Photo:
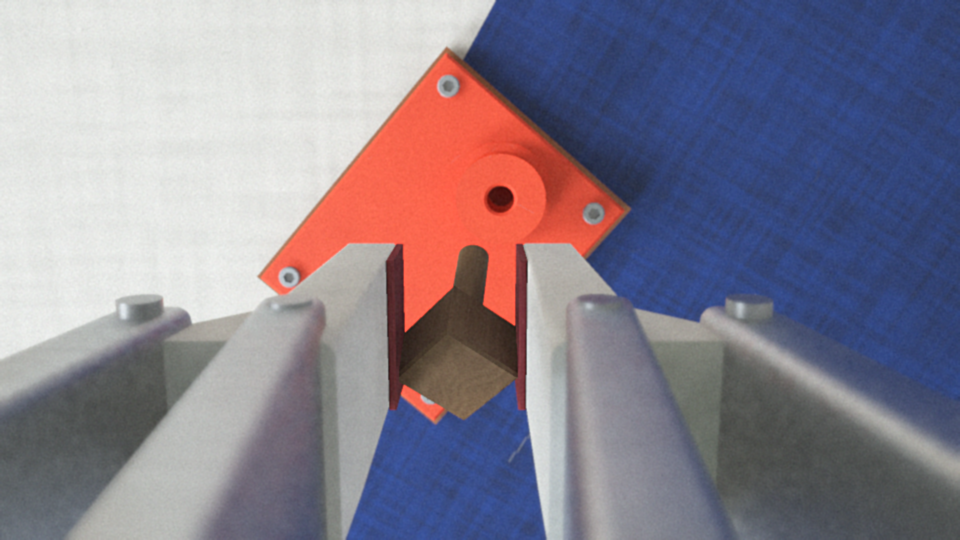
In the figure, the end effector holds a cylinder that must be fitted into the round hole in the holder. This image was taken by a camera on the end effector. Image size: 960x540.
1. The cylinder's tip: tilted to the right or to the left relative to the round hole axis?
right

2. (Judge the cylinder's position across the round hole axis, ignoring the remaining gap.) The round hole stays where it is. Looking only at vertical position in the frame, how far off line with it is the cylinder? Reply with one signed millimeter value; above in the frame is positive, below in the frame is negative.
-7.5 mm

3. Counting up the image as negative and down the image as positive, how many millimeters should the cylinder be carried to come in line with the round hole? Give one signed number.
-7.5 mm

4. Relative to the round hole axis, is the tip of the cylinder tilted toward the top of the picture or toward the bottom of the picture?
up

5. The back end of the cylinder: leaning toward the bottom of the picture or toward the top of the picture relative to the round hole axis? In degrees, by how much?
down, 27°
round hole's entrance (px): (500, 199)
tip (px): (473, 257)
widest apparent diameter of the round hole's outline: 28 px
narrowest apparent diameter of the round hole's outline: 28 px
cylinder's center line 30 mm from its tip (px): (456, 373)
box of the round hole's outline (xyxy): [486, 185, 514, 213]
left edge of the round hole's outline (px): (486, 199)
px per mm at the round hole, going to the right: 4.6
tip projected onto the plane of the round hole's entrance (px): (479, 233)
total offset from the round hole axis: 8.7 mm
